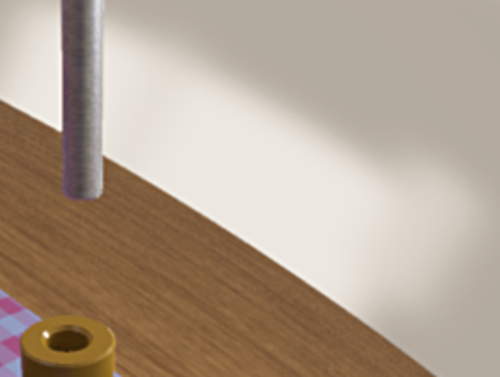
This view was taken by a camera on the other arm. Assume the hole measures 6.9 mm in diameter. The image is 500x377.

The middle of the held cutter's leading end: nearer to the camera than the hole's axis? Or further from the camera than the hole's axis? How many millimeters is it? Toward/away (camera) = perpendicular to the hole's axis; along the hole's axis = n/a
Further, 1.1 mm
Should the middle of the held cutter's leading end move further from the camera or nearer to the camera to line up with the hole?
Nearer
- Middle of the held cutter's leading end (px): (82, 195)
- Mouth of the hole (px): (67, 338)
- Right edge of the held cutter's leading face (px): (98, 195)
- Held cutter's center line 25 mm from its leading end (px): (82, 19)
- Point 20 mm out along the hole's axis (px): (65, 219)
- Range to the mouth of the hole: 9.9 cm
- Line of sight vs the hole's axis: 58 degrees
